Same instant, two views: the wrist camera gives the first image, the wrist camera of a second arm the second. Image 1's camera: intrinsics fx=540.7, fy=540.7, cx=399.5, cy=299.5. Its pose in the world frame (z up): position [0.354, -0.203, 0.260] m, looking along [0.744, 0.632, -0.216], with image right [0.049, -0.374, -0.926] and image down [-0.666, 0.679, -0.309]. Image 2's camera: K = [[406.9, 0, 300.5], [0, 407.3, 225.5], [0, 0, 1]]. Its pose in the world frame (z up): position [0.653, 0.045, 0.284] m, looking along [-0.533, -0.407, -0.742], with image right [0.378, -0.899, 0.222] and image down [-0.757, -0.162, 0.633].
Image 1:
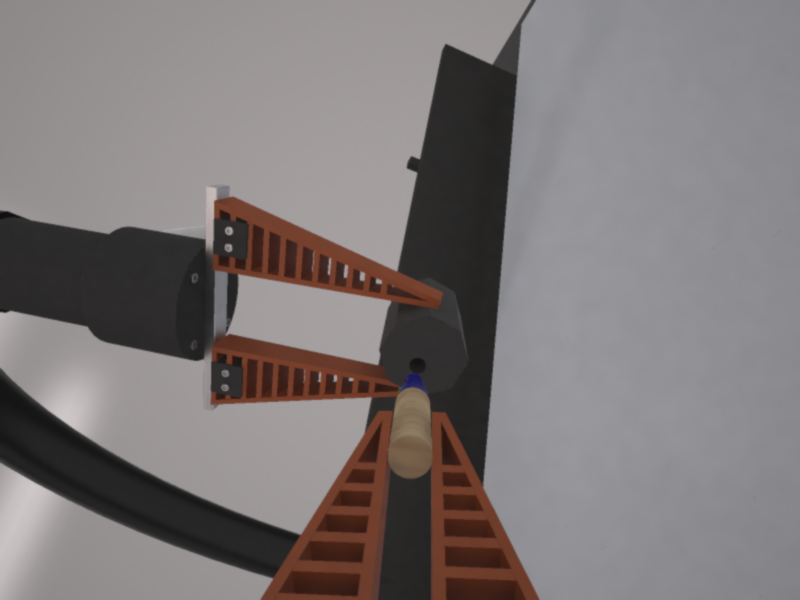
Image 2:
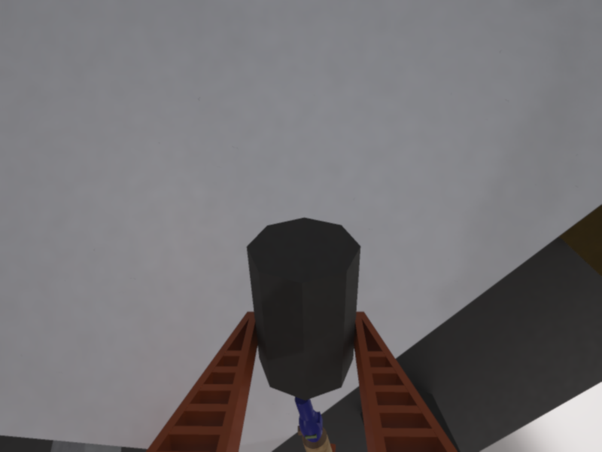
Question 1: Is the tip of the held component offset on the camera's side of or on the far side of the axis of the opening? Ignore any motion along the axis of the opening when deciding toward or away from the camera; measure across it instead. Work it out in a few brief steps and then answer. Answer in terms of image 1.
Image 1: tip at [413, 381], opening at [417, 365]
Image 2: tip at [301, 397], opening at [294, 363]
Let g be the gap along the axis, d the offset away from image 1's camera, and s the offset to the right in image 1
s ≈ -1.4 mm
In image 1 it looks 6.4 mm out along the axis: 0.42 g + 0.91 d + 0.01 s = 6.4
In image 2 it looks 14.9 mm out along the axis: 0.64 g - 0.13 d - 0.76 s = 14.9
Solving: g = 21.1 mm, d = -2.7 mm
Answer: camera's side
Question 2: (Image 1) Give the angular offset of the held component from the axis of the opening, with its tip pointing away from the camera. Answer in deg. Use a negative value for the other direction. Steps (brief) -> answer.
Tip at [413, 381]
50 mm back along its center line: [411, 424]
If it were straight, that would be at [410, 451]
The difference has a component of 25.6 px towards the camera
At about 2.72 px/mm, that's 25.6 / 2.72 = 9.4 mm
Its tail end leans asin(9.4 / 50) = 11° that way, so its tip points away from the camera
Answer: 11
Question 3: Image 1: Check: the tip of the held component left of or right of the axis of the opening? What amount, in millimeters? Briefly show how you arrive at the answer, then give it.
Tip at [413, 381], opening at [417, 365]
Gap along the axis ≈ 21.2 mm
Pushed straight in, it lands at [414, 360]
Its miss has a component of 3.1 px left
Scale that way ≈ 2.23 px/mm
Offset = 3.1 / 2.23 = 1.4 mm
Answer: left, 1.4 mm
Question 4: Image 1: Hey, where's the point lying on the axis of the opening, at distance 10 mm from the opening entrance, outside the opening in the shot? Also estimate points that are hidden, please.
[417, 375]
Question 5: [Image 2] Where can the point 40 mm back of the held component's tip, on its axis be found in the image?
[318, 448]
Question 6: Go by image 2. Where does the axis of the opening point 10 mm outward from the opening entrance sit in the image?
[295, 378]
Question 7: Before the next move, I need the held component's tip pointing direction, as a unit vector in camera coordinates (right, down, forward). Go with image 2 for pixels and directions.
[-0.21, -0.84, -0.50]
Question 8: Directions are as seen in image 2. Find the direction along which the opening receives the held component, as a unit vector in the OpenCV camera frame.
[-0.02, -0.85, -0.53]
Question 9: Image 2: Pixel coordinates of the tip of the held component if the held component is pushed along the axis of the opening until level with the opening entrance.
[300, 366]
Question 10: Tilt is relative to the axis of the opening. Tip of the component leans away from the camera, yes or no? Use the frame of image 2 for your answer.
Yes
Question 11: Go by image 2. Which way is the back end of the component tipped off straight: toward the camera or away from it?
The back end is tipped toward the camera.
